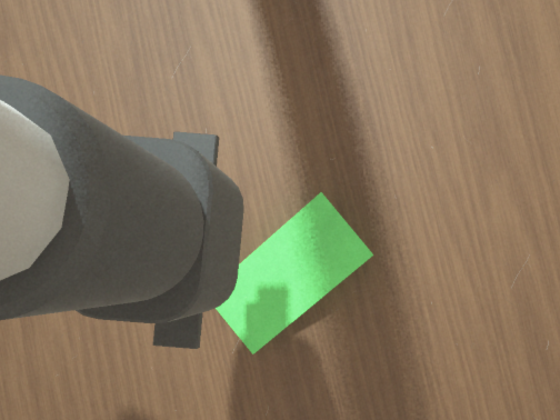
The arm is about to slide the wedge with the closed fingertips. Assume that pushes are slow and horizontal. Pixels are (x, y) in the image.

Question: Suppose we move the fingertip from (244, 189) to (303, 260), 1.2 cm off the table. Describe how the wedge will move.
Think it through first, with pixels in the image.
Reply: In the image, it goes mostly down.
The center of mass is at (303, 262).
The push's line passes through the center of mass.
Pushing down, through the center of mass, slides it with almost no turn.
Answer: It slides along with almost no turn.
